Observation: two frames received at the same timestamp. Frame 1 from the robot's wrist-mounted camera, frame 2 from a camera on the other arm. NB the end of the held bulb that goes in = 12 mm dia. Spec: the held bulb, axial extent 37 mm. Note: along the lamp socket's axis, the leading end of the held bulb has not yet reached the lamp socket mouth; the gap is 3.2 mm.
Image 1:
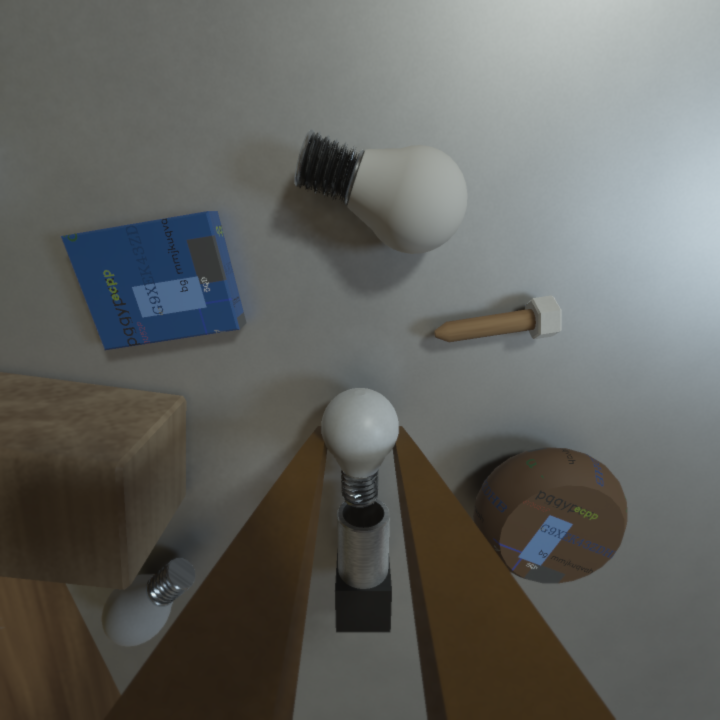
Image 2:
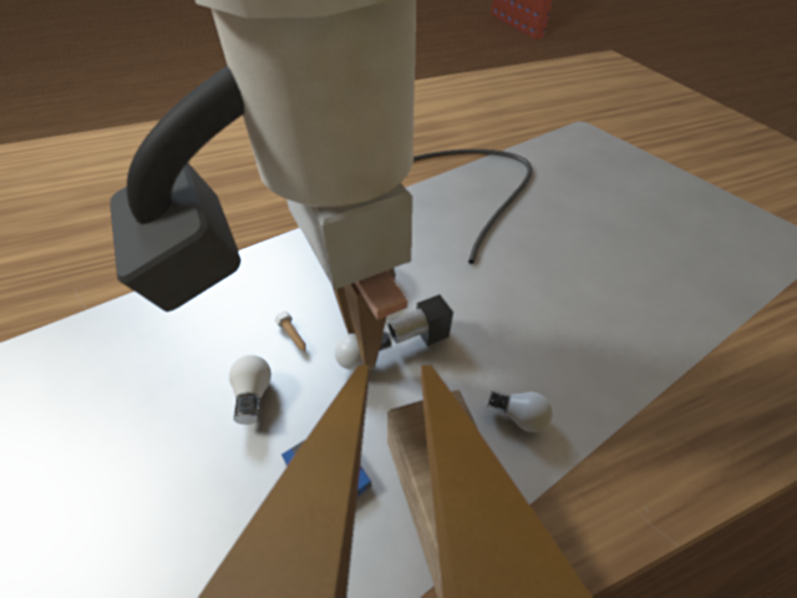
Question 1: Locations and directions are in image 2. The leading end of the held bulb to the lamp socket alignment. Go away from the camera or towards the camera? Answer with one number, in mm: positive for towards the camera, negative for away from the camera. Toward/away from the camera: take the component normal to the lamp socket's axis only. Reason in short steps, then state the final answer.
Image 2: leading end at (388, 339), lamp socket at (392, 332)
Image 1: leading end at (359, 495), lamp socket at (363, 512)
Let g be the gap along the axis, d the offset away from image 2's camera, and s the offset downward in image 2
s ≈ 3.3 mm
In image 2 it looks 3.9 mm out along the axis: 0.96 g + 0.27 d = 3.9
In image 1 it looks -1.2 mm across the axis (right is positive): 0.55 d - 0.84 s = -1.2
Solving: g = 3.3 mm, d = 2.9 mm
Answer: 2.9

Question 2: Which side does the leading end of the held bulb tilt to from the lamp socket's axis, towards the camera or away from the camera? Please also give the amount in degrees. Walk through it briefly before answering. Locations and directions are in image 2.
If it were straight, the held bulb would be seen about 75° from end-on
It's seen about 72° from end-on
Its tail end leans 75 - 72 = 3° towards the camera, so its leading end points away from the camera
Answer: Away, 3°

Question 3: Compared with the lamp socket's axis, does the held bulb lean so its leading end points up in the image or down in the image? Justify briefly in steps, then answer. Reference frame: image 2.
Leading end at (388, 339)
30 mm back along its center line: (346, 354)
If it were straight, that would be at (346, 355)
The difference has a component of 1.7 px up in the image
At about 1.57 px/mm, that's 1.7 / 1.57 = 1.1 mm
Its tail end leans asin(1.1 / 30) = 2° that way, so its leading end points down in the image
Answer: Down

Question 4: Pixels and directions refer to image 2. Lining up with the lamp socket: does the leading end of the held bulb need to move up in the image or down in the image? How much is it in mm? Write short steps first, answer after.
Leading end at (388, 339), lamp socket at (392, 332)
Gap along the axis ≈ 3.2 mm
Pushed straight in, it lands at (393, 337)
Its miss has a component of 5.0 px down in the image
Scale that way ≈ 1.52 px/mm
Offset = 5.0 / 1.52 = 3.3 mm
Answer: Up, 3.3 mm
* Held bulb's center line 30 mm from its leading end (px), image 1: (360, 415)
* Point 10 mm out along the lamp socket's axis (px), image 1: (363, 486)
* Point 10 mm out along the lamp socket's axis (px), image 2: (378, 337)
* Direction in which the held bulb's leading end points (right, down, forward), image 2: [0.89, -0.28, 0.35]
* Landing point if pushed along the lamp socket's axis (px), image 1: (359, 503)

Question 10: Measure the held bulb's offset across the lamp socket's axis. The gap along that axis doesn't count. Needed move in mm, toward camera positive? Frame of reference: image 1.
4.2 mm

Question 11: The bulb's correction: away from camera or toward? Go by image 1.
Toward the camera.
